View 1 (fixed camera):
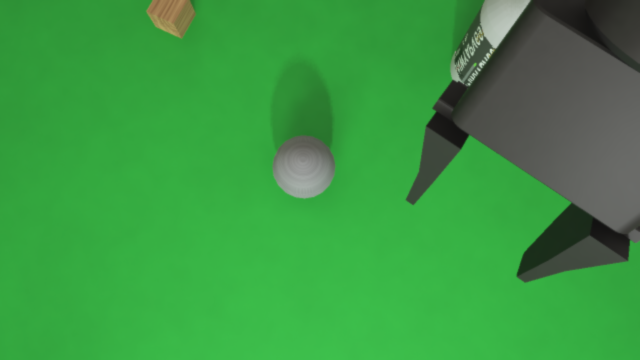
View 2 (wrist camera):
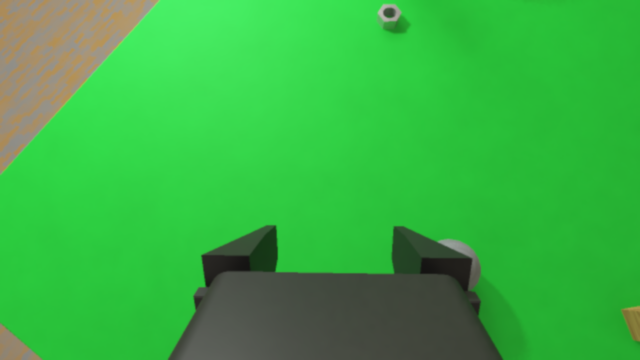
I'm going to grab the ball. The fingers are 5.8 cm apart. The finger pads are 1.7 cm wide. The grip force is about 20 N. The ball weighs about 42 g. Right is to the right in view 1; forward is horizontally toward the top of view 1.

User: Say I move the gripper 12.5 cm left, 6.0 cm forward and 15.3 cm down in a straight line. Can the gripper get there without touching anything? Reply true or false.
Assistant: false
